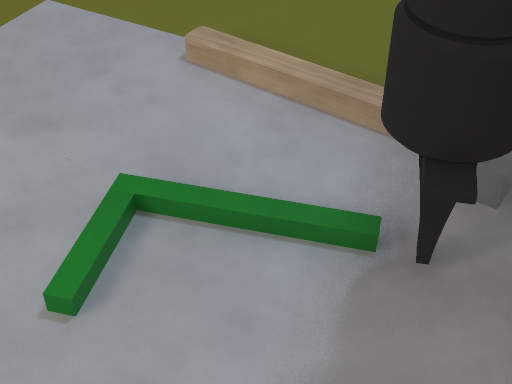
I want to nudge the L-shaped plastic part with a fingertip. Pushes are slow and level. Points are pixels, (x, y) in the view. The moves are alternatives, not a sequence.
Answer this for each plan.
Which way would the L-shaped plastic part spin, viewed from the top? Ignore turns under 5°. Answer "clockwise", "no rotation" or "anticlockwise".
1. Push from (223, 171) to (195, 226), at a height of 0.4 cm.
no rotation
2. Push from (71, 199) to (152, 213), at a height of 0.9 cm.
no rotation
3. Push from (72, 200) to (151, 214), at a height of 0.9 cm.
no rotation
